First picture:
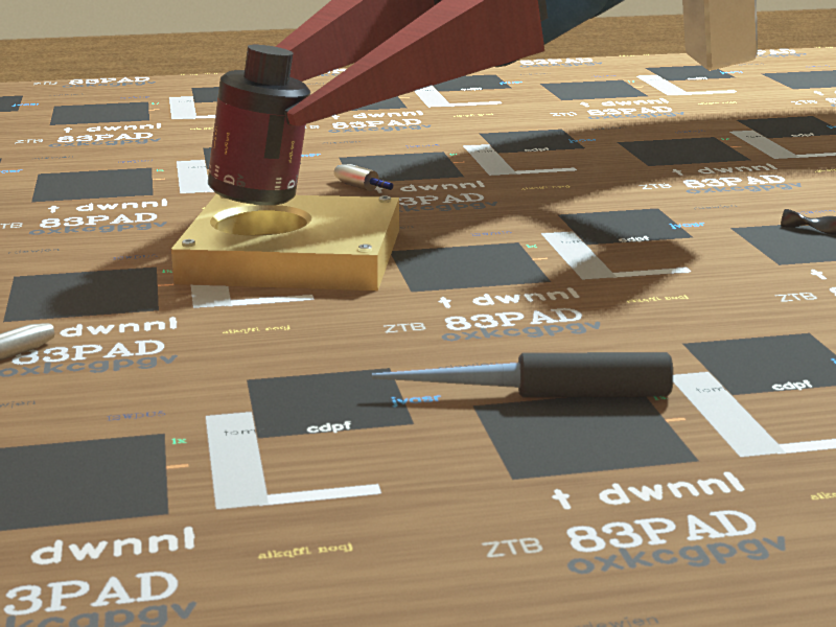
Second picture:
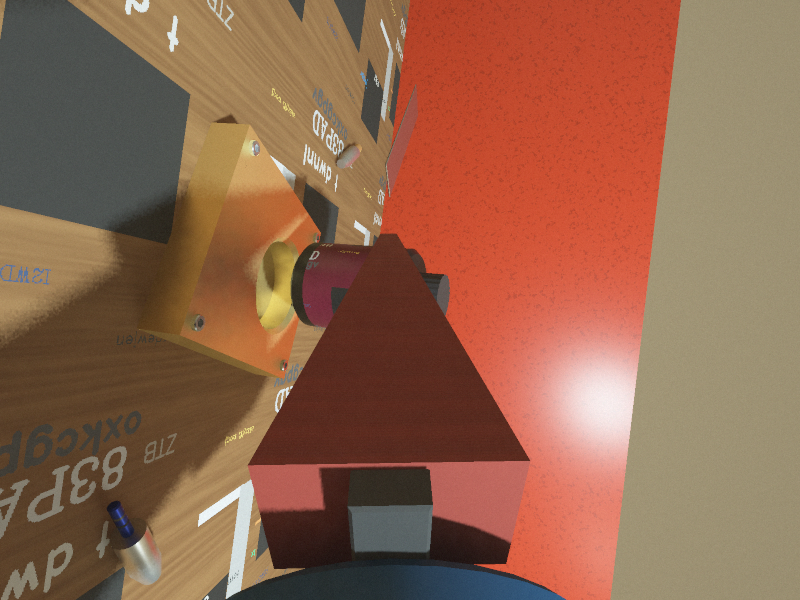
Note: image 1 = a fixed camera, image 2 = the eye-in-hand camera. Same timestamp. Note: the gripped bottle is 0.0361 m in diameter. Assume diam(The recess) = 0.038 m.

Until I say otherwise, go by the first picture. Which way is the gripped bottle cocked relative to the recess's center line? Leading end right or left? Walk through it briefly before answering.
Leading end at (251, 192)
50 mm back along its center line: (267, 72)
If it were straight, that would be at (244, 71)
The difference has a component of 22.4 px right
At about 2.54 px/mm, that's 22.4 / 2.54 = 8.8 mm
Its rear end leans asin(8.8 / 50) = 10° that way, so its leading end points left
So: Left
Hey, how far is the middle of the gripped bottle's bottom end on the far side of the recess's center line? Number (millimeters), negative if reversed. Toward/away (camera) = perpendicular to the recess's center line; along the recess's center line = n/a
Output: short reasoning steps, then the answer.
The first picture: leading end at (251, 192), recess at (261, 219)
The second picture: leading end at (312, 283), recess at (280, 285)
Let g be the gap along the axis, d the offset away from the first picture's camera, and s the offset to the right in the first picture
s ≈ -3.5 mm
In the first picture it looks 11.1 mm out along the axis: 0.95 g + 0.3 d = 11.1
In the second picture it looks -2.5 mm across the axis (down is positive): 1.0 d - 0.08 s = -2.5
Solving: g = 12.6 mm, d = -2.8 mm
So: -2.8
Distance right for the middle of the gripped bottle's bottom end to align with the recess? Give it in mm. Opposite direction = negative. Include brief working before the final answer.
Leading end at (251, 192), recess at (261, 219)
Gap along the axis ≈ 12.5 mm
Pushed straight in, it lands at (252, 222)
Its miss has a component of 8.6 px left
Scale that way ≈ 2.44 px/mm
Offset = 8.6 / 2.44 = 3.5 mm
So: 3.5
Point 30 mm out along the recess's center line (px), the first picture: (257, 149)
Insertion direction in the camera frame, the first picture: [0.00, 0.93, 0.37]
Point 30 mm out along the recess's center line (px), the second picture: (347, 294)
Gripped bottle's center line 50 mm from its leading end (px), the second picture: (421, 295)
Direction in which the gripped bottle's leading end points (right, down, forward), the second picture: [-0.93, -0.10, 0.36]
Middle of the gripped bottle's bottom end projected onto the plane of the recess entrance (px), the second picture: (285, 280)
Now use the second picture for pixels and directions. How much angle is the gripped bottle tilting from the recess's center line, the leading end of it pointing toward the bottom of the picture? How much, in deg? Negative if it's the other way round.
1
